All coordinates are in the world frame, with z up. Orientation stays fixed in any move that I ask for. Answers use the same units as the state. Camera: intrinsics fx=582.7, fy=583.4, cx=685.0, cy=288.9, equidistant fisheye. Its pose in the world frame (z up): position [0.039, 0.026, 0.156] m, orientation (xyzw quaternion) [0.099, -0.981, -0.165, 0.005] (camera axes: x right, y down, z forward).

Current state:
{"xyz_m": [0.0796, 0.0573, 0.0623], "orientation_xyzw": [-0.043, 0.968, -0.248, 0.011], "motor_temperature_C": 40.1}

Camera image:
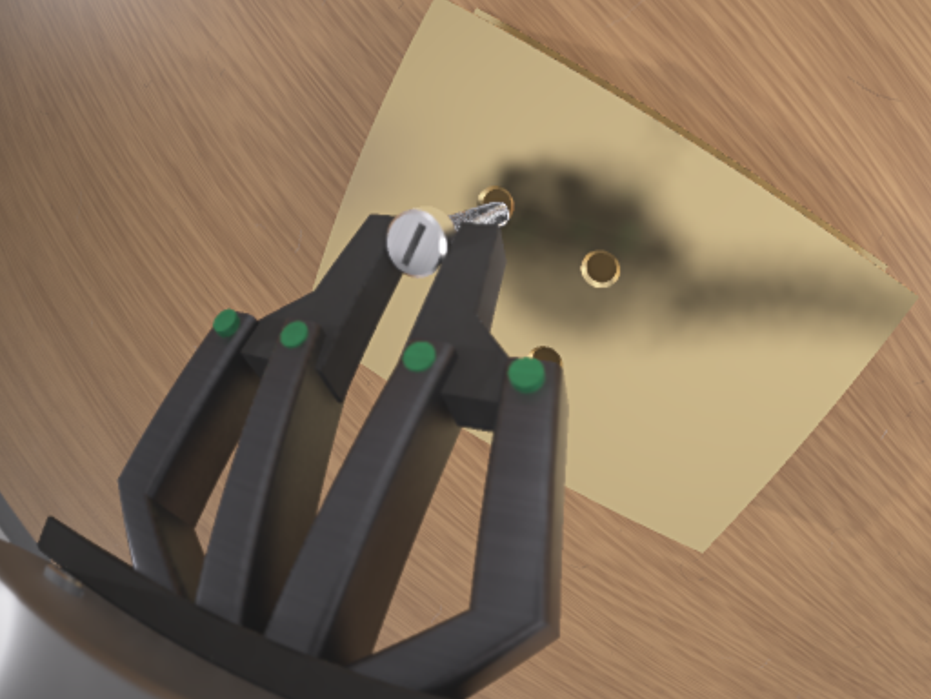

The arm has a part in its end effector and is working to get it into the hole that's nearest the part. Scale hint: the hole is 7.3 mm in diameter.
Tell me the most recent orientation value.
[-0.043, 0.968, -0.248, 0.011]

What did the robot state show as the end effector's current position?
[0.0796, 0.0573, 0.0623]

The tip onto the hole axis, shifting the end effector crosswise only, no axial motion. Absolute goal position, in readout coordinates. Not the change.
[0.0811, 0.0559, 0.0623]
